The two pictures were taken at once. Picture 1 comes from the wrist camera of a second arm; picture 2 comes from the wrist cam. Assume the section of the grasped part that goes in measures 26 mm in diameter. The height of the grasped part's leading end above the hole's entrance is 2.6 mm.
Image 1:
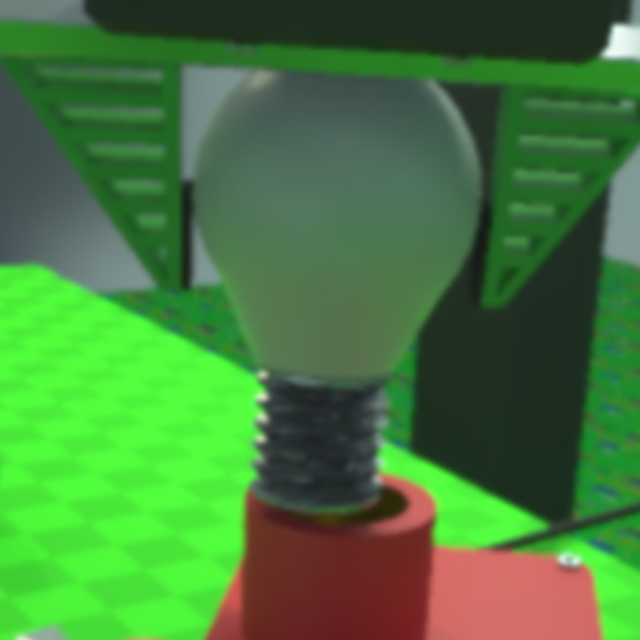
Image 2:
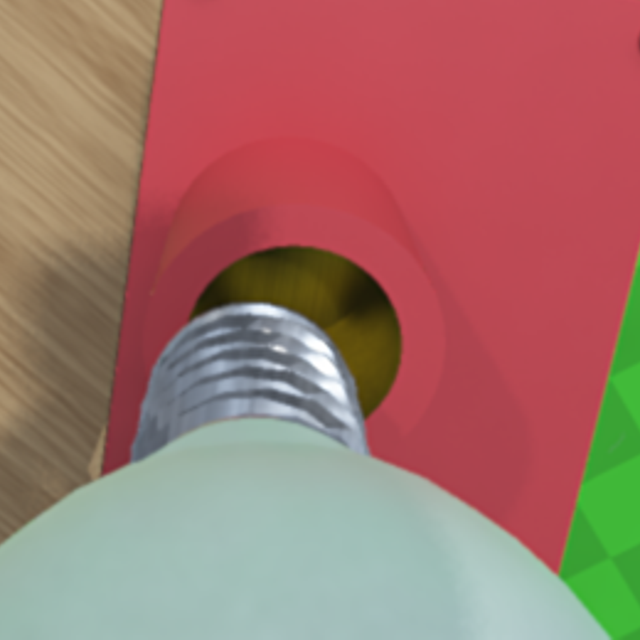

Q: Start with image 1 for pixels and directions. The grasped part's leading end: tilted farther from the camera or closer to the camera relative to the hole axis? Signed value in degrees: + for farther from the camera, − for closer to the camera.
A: -4
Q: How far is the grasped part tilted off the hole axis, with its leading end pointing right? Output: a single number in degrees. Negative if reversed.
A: -2
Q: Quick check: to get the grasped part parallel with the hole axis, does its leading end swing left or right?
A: Right
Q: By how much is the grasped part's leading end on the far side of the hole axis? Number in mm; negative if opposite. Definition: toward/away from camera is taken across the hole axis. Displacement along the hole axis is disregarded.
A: -5.3
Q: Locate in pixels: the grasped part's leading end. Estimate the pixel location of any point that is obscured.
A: (314, 495)
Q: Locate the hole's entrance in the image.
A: (340, 499)
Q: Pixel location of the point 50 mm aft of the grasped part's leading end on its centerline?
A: (334, 234)
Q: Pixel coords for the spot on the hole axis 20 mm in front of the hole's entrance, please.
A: (346, 402)
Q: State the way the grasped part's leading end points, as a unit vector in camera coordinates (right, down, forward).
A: [-0.09, 0.96, 0.28]
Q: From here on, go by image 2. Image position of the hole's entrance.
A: (293, 347)
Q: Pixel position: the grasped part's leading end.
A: (250, 396)
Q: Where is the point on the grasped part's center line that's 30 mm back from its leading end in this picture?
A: (253, 583)
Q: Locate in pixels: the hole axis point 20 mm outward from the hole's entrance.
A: (300, 454)
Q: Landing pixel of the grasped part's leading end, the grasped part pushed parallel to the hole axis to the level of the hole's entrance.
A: (250, 383)
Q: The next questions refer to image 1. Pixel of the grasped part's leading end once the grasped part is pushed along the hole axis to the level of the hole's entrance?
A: (313, 507)
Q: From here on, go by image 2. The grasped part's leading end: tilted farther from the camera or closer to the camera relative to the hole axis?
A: Farther
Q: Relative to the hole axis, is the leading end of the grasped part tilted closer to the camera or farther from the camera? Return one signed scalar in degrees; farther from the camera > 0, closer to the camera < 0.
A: 4
